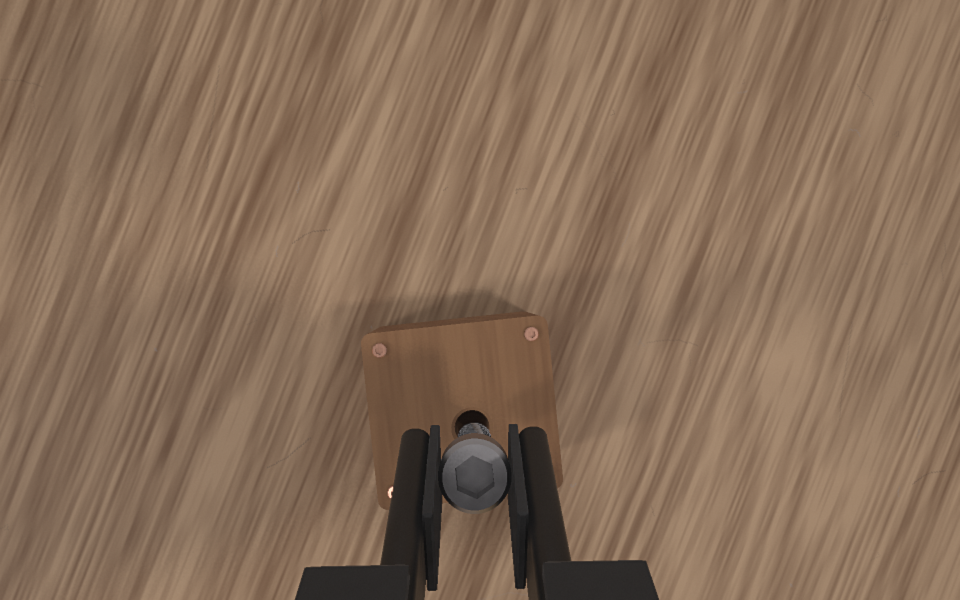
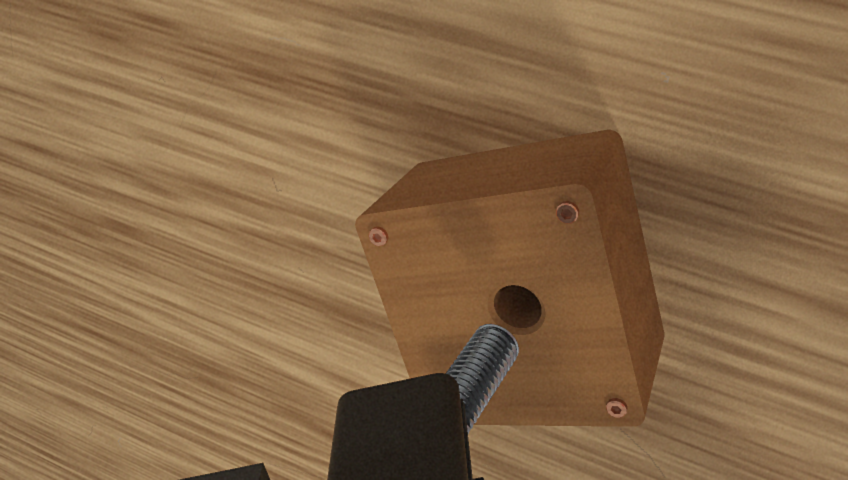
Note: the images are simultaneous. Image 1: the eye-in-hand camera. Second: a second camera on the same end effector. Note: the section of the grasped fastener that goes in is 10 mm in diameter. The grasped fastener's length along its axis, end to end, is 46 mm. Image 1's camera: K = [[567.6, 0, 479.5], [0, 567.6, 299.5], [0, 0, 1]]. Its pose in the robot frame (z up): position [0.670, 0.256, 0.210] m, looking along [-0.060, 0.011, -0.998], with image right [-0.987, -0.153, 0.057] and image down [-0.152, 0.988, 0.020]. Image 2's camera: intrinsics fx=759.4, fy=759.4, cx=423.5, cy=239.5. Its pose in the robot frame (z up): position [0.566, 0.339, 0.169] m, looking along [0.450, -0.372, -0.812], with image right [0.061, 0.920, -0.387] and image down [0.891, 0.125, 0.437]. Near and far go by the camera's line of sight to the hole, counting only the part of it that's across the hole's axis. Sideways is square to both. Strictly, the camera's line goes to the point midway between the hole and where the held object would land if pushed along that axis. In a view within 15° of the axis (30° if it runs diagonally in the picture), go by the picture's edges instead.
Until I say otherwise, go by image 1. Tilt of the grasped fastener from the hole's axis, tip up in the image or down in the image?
down

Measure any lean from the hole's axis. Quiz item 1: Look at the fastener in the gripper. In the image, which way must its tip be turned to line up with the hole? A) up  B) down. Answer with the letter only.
A

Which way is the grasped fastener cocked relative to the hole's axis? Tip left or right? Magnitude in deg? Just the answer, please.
right, 3 degrees

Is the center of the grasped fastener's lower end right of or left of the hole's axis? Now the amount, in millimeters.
0.0 mm
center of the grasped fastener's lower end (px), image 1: (474, 439)
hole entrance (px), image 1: (472, 428)
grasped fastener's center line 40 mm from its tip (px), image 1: (474, 470)
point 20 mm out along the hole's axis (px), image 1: (475, 445)
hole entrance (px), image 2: (515, 309)
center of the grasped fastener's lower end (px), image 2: (497, 342)
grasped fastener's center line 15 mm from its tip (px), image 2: (466, 388)
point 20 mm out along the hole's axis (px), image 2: (486, 361)
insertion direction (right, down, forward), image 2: [0.39, -0.44, 0.81]
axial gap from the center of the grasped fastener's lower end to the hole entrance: 13.2 mm
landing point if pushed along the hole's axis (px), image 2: (516, 309)
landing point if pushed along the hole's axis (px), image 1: (472, 428)

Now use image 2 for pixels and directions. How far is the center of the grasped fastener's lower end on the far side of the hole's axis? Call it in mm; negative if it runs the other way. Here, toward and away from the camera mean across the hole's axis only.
0.0

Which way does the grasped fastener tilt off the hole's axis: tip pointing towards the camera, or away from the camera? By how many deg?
towards, 5 degrees
